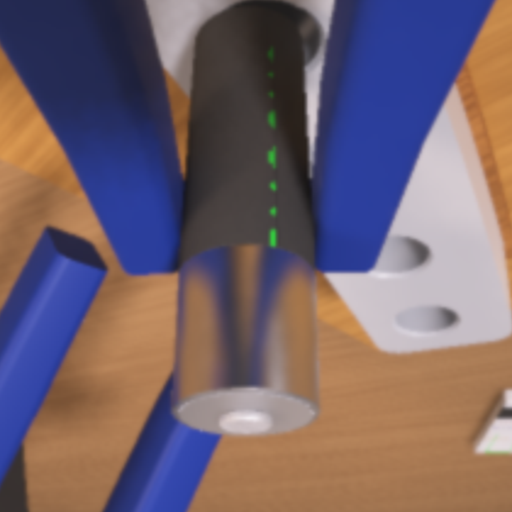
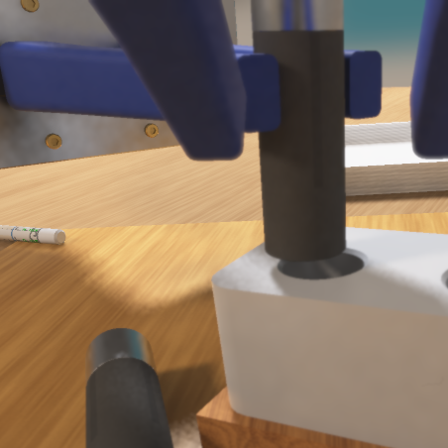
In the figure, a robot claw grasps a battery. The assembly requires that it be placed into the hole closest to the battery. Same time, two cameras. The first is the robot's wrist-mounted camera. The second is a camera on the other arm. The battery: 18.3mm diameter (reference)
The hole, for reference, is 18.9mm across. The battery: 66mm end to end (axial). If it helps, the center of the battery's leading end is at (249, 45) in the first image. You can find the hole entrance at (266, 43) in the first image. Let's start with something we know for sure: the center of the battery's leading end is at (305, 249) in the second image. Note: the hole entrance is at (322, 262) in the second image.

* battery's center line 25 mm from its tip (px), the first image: (247, 157)
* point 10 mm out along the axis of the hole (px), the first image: (263, 81)
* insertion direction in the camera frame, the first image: [0.05, -0.93, 0.35]
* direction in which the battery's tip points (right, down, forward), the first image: [0.00, -0.94, 0.34]
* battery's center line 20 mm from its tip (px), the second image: (302, 160)
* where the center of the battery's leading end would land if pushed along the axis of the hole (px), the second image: (306, 263)
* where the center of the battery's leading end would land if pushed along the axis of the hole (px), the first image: (250, 32)

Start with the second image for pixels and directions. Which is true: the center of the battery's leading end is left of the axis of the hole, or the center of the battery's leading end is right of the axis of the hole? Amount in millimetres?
4 mm left

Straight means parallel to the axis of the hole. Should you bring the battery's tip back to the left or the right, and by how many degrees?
The right, 2.9°

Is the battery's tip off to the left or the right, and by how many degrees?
The left, 2.9°

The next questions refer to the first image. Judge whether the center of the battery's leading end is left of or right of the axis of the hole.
left
